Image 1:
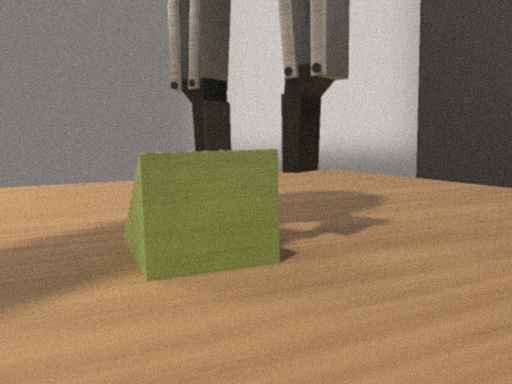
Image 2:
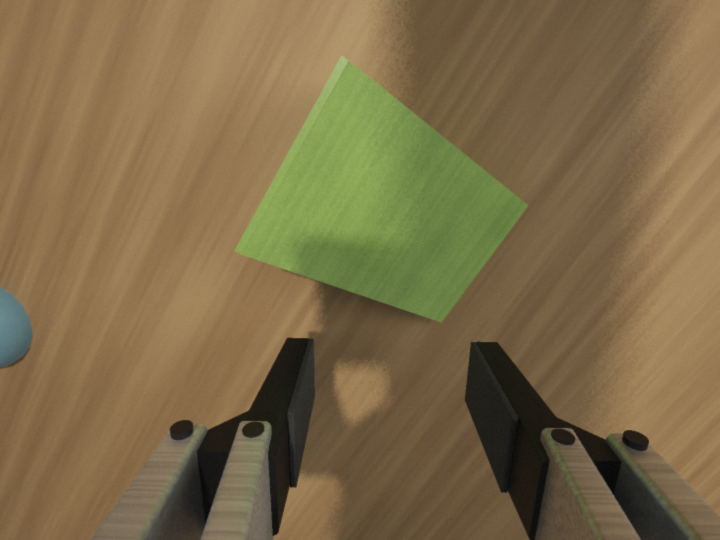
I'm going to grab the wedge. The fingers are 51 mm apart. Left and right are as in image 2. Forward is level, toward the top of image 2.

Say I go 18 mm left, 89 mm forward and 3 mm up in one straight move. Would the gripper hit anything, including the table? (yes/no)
yes
